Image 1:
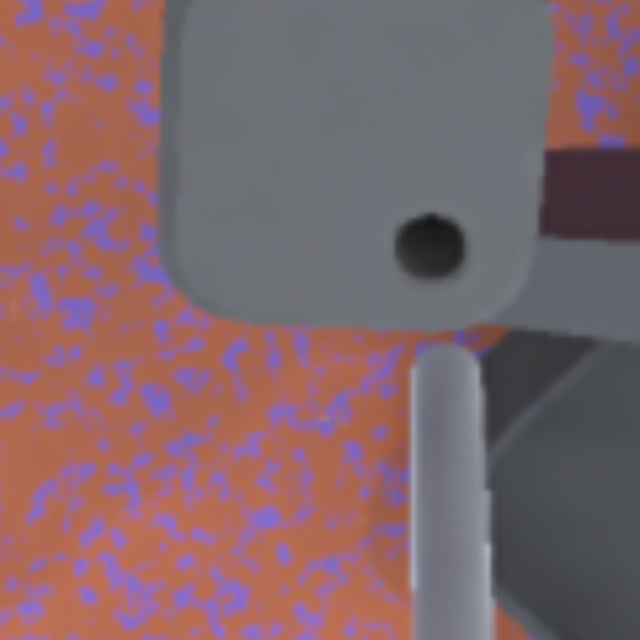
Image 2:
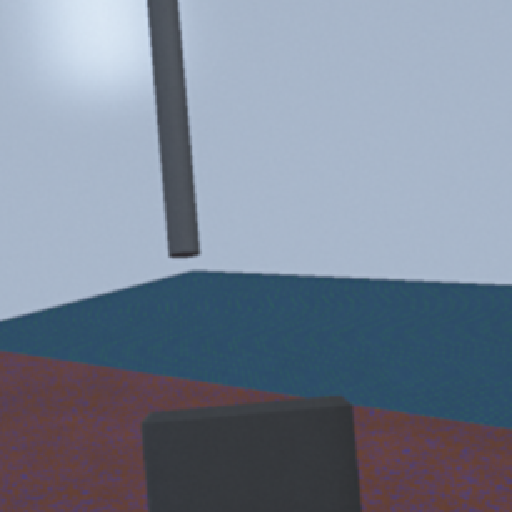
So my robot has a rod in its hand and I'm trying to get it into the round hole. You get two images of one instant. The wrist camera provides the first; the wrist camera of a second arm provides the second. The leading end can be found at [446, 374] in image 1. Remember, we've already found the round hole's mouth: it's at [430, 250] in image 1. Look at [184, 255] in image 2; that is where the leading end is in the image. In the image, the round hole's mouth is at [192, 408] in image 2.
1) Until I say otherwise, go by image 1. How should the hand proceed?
Shift the rod 0.8 mm further from the camera. Then push it straight in.
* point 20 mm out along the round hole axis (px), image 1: [441, 372]
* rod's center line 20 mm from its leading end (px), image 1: [449, 520]
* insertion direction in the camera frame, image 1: [-0.06, -0.45, 0.89]
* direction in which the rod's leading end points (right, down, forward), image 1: [-0.03, -0.44, 0.90]
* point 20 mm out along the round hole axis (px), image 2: [179, 270]
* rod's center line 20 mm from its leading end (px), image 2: [172, 118]
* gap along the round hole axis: 22.1 mm
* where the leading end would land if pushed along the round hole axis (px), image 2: [198, 407]
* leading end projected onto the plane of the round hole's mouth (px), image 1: [433, 240]
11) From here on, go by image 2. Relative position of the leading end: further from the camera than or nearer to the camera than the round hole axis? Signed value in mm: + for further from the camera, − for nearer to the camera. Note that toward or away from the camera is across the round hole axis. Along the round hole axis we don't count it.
-0.1
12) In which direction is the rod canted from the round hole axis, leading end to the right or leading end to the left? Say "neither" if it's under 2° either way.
neither
